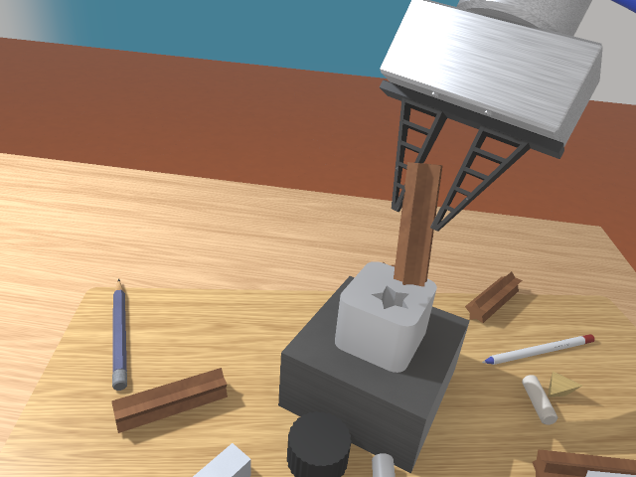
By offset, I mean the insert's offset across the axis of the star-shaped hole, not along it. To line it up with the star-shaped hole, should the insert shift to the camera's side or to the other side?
the other side
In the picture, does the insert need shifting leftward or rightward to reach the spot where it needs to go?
It needs shifting leftward.
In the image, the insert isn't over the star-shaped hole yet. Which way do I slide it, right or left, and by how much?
Left, 10.3 mm
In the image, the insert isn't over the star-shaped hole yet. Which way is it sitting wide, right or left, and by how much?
Right, 10.3 mm
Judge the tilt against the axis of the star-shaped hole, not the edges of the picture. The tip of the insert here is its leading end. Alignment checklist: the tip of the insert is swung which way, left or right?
right
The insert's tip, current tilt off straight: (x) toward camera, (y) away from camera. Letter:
x
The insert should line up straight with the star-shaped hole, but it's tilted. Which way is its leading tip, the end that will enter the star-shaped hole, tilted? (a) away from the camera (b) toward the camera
b
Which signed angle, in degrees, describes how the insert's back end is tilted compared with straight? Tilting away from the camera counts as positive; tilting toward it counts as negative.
+20°
